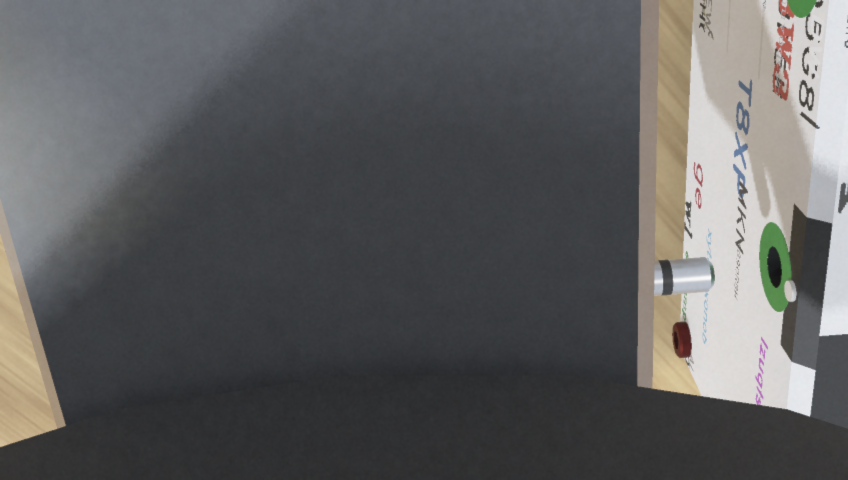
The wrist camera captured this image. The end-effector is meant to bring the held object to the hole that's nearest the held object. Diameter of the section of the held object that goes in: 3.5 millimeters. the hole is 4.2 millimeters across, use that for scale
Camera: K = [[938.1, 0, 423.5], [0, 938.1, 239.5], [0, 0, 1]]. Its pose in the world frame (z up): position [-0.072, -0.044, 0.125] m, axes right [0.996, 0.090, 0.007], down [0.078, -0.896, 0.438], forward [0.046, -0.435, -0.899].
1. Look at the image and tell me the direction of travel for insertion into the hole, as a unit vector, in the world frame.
[0.98, 0.17, 0.00]
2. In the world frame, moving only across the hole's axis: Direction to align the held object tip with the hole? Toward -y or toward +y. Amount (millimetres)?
-y, 0.4 mm
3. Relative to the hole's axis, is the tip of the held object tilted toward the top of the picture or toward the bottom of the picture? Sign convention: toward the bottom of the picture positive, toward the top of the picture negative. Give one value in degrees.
0
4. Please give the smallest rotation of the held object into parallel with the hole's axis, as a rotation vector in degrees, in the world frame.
[0, 0, 0]
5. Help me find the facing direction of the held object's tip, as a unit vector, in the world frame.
[0.98, 0.17, 0.00]
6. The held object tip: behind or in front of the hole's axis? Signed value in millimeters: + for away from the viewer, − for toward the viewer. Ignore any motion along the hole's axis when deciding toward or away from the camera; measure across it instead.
-1.1
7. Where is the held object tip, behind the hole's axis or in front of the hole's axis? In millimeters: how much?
in front, 1.1 mm
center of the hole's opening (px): (774, 267)
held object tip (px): (711, 273)
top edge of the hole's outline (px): (772, 246)
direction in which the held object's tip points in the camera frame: [1.00, -0.08, -0.03]
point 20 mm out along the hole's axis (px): (575, 282)
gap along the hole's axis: 6.7 mm
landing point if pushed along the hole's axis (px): (778, 268)
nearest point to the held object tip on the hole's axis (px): (708, 272)
